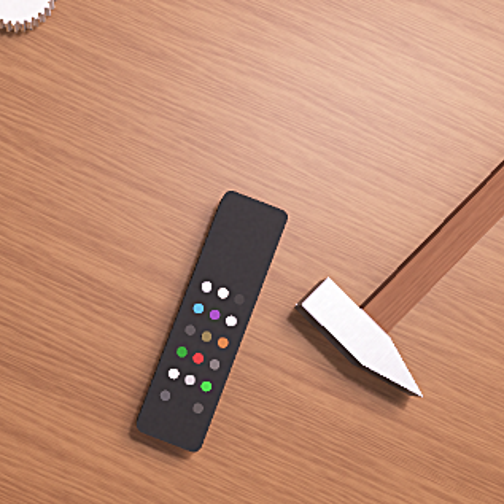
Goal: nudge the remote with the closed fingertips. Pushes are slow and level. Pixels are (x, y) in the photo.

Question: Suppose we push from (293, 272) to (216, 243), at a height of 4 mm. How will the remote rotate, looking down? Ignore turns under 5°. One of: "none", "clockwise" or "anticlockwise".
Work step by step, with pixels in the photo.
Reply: In the photo, it goes mostly left.
The center of mass is at (211, 320).
The push's line passes above the center of mass.
Pushing left, above the center of mass, turns it counterclockwise.
Answer: anticlockwise
